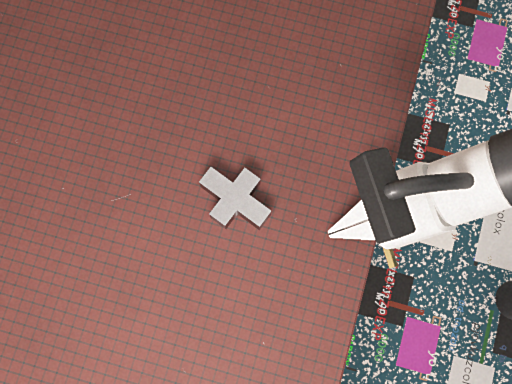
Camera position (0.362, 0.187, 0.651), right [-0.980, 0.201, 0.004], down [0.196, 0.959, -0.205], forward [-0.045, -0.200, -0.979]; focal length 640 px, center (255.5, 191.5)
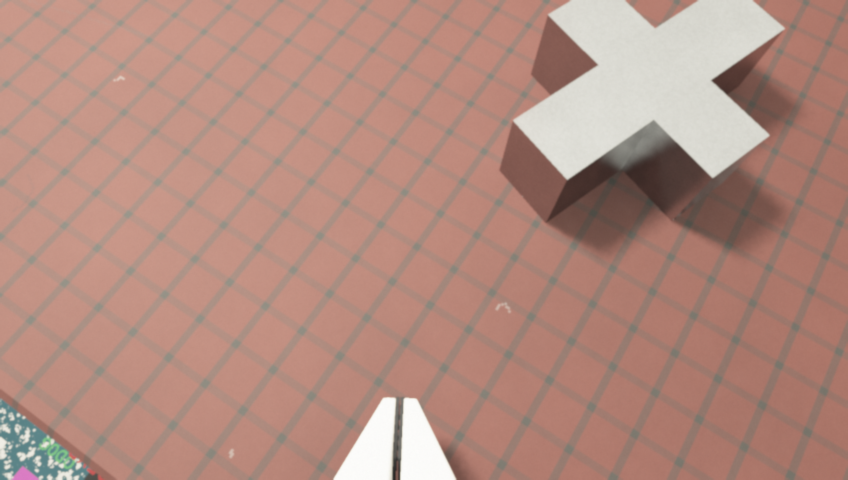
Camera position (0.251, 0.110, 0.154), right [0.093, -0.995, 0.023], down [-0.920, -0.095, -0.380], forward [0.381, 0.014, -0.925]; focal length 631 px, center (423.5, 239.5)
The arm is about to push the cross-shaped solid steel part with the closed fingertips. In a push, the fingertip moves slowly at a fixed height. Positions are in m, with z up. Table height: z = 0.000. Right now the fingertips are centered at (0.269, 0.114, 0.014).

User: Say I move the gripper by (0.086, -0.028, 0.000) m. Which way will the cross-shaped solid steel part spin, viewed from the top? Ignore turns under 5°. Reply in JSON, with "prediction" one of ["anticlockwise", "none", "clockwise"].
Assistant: {"prediction": "clockwise"}

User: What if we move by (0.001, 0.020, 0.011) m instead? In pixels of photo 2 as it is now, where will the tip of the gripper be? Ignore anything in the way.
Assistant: (300, 384)

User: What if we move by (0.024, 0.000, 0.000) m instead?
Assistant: (411, 301)

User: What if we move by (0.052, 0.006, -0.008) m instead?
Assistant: (400, 204)

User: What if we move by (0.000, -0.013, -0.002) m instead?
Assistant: (460, 415)

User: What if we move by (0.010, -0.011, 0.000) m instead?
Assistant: (454, 365)
